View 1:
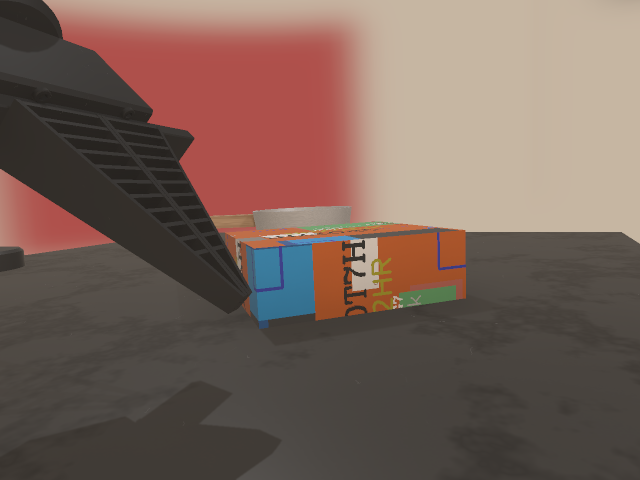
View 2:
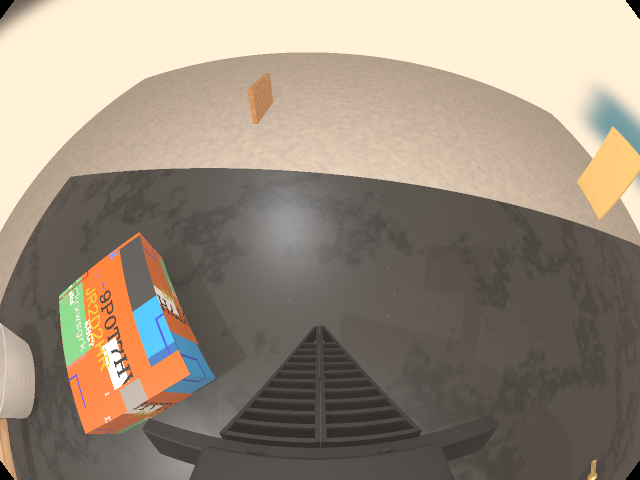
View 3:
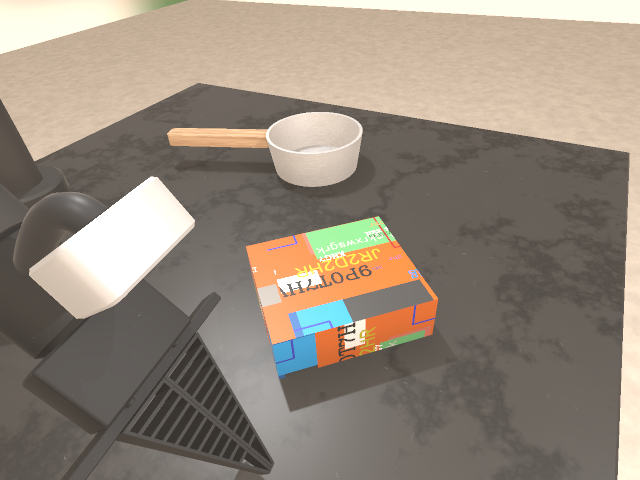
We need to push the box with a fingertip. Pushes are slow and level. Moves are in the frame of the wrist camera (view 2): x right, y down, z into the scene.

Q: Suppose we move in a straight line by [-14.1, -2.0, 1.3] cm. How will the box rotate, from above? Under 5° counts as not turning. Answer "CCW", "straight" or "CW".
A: CCW

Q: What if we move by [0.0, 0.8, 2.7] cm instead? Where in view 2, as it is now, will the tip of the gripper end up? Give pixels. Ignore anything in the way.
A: [319, 329]

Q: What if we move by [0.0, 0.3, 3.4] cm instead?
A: [319, 318]

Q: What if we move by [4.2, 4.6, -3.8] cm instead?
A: [405, 435]

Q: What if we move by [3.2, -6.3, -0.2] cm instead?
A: [380, 215]

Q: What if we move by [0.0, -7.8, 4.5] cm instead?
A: [319, 200]

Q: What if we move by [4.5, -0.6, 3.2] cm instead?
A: [386, 305]
